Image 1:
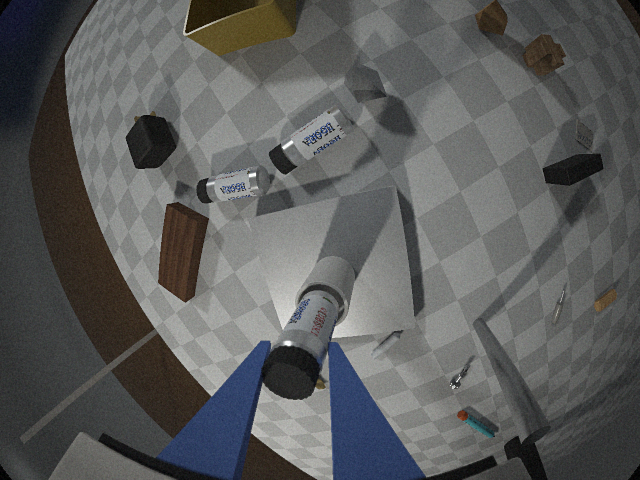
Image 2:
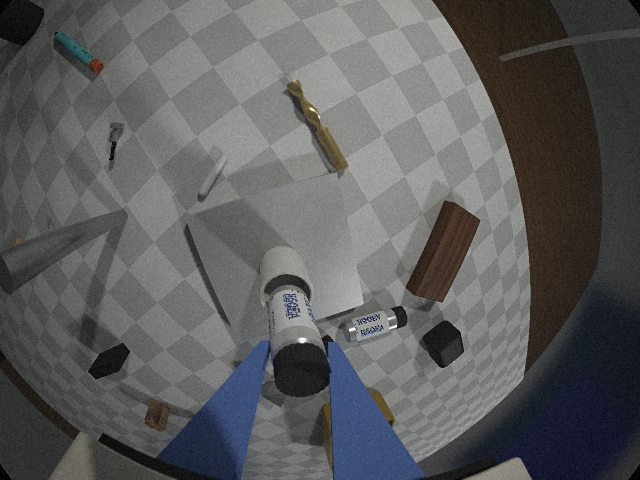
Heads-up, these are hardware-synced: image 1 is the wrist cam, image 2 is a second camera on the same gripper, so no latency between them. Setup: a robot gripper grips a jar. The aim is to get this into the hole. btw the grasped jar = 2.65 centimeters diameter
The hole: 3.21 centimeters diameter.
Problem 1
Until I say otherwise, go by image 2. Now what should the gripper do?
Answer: It's lined up and straight, so push it straight in.
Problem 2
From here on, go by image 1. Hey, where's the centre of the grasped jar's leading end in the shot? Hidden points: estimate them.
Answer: [320, 306]
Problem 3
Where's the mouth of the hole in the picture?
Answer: [321, 306]
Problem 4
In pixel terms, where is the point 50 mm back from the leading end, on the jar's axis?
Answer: [299, 354]
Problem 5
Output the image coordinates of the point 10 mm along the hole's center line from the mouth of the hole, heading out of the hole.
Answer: [317, 313]
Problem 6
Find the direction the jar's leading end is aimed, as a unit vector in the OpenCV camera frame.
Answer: [0.21, -0.25, 0.95]
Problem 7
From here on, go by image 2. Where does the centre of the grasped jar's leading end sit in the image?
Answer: [287, 301]
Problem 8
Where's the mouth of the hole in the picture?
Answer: [287, 296]
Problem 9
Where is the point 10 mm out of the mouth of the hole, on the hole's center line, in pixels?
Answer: [288, 304]
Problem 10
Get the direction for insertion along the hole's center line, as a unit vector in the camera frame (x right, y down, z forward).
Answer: [-0.21, -0.28, 0.94]
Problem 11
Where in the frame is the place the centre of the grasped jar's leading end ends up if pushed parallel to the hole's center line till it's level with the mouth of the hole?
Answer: [287, 298]
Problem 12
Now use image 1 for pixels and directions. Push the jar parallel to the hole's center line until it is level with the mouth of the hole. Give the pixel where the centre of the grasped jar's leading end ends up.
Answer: [321, 304]
